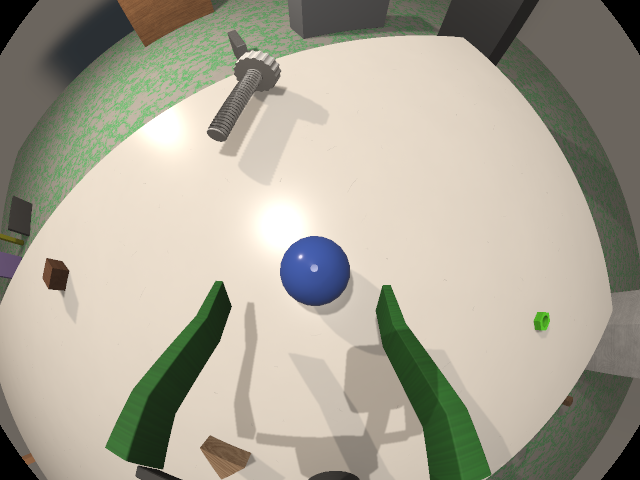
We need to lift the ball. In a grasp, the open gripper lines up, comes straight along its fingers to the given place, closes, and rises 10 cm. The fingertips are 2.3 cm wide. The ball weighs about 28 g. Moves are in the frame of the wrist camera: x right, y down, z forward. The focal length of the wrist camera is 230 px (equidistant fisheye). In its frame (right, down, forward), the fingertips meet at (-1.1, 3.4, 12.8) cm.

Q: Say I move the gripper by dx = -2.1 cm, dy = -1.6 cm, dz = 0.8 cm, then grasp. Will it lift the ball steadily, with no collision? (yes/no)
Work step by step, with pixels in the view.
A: Open fingertips: (202, 265) and (342, 270)
Their height above the table: 3.2 cm
Way in: a finger hits the ball at (342, 285).
Answer: no
